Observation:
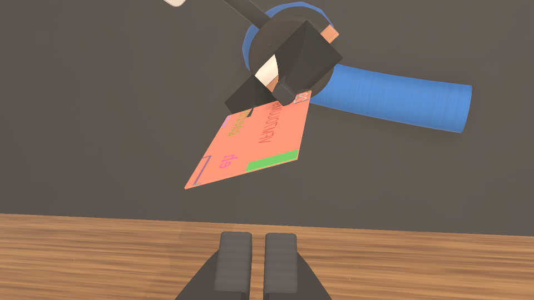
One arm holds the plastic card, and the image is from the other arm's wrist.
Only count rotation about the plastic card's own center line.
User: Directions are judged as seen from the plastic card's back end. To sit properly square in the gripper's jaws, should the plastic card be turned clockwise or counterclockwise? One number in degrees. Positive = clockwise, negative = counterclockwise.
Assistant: 26
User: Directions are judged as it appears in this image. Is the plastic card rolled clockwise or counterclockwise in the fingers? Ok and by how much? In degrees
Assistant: 26° clockwise
